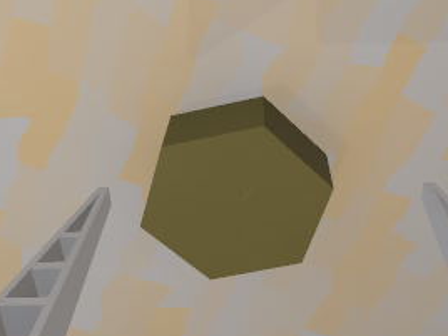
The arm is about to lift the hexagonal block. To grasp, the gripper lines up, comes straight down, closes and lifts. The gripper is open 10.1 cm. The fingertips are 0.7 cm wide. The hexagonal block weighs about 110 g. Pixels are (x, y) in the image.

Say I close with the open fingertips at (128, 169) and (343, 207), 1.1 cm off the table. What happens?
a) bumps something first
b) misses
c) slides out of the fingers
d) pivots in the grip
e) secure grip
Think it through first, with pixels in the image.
Way in: clear.
The fingers overlap it by 1.3 cm from their tips.
Width at the pads: 7.5 cm
Once gripped, the pads press on it head-on.
Weight: about 110 g
Center of mass: (236, 189), 0.1 cm horizontally from the middle of where it's gripped
The pads can hold that.
Answer: e
